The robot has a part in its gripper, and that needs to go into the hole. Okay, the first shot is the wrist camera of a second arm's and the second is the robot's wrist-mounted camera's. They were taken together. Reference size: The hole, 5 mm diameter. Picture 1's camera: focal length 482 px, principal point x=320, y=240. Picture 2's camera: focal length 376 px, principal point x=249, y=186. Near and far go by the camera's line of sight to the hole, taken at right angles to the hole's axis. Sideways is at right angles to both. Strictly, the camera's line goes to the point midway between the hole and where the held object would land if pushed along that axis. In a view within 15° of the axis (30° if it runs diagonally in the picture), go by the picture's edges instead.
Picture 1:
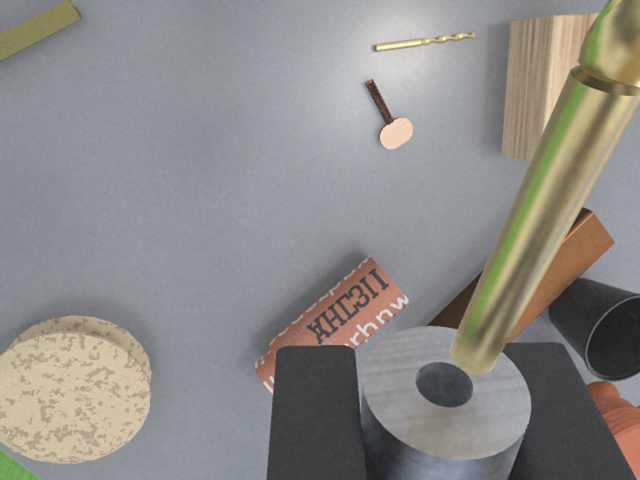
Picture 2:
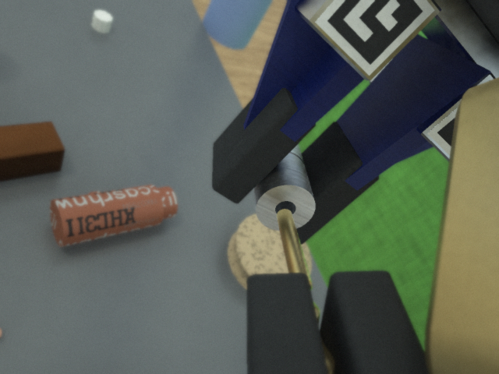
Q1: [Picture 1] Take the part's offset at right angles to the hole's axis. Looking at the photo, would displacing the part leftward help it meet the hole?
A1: Yes
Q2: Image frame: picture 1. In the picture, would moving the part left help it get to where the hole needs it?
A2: Yes
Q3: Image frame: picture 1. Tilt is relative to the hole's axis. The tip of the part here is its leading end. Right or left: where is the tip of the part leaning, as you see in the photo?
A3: left
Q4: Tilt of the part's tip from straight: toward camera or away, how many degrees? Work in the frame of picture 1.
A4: Away, 5°
